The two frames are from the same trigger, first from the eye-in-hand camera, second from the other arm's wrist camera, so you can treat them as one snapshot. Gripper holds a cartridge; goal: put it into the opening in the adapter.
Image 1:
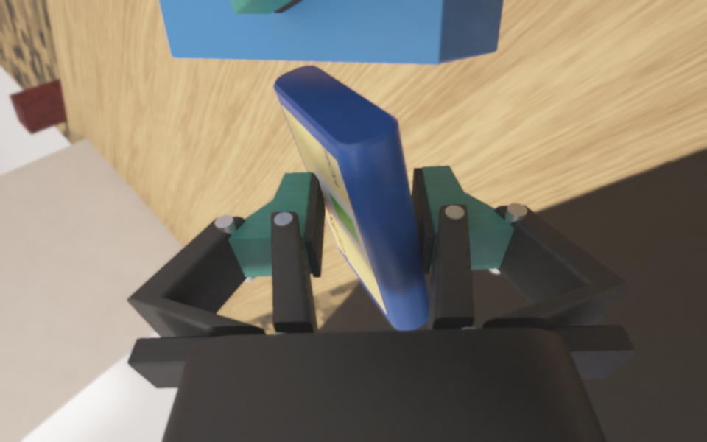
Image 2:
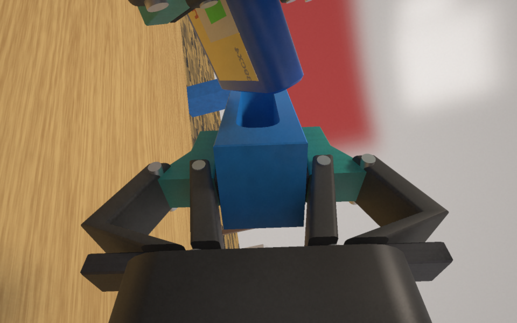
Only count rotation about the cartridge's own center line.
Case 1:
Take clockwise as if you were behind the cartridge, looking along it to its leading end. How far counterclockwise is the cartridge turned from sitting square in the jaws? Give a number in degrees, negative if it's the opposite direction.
-27
